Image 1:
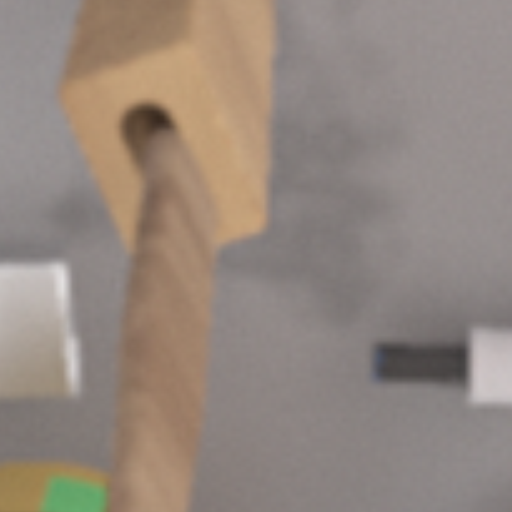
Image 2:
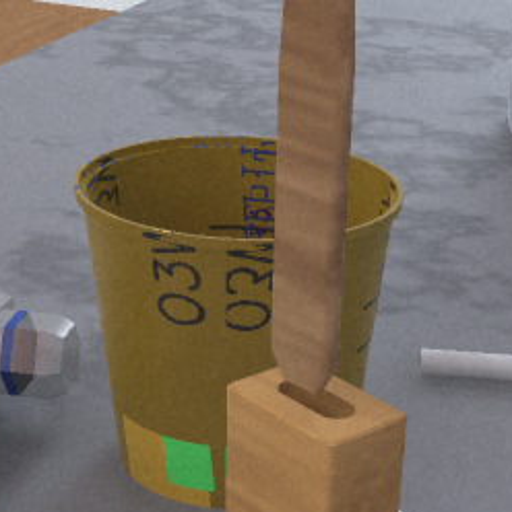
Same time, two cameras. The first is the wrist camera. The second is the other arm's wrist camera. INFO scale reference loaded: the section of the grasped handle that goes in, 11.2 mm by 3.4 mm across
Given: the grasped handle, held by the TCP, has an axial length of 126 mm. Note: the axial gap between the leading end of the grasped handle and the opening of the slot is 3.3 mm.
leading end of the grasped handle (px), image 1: (185, 162)
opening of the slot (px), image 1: (161, 160)
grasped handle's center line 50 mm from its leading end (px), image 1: (156, 418)
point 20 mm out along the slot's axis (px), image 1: (148, 250)
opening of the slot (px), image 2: (316, 398)
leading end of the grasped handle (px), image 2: (303, 383)
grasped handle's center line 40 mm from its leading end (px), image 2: (315, 86)
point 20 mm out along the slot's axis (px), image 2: (323, 261)
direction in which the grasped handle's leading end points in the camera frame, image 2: [-0.07, 0.85, 0.52]
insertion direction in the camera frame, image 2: [-0.07, 0.86, 0.50]
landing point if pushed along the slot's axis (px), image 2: (302, 405)
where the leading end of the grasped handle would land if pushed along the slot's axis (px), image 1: (187, 148)
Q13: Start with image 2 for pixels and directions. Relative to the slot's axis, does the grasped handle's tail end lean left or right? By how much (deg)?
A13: 0°
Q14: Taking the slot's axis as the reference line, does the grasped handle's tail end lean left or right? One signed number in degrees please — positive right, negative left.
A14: 0
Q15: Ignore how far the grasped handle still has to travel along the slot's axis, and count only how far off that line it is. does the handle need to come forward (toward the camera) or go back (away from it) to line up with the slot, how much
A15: back, 2.2 mm
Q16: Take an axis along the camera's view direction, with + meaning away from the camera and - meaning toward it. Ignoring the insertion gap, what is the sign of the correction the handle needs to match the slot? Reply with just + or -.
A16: +
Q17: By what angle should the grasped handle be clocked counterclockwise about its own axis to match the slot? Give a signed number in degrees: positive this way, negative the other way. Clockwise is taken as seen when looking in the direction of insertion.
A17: -4
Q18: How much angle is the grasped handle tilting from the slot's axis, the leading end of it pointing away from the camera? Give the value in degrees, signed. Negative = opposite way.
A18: 1
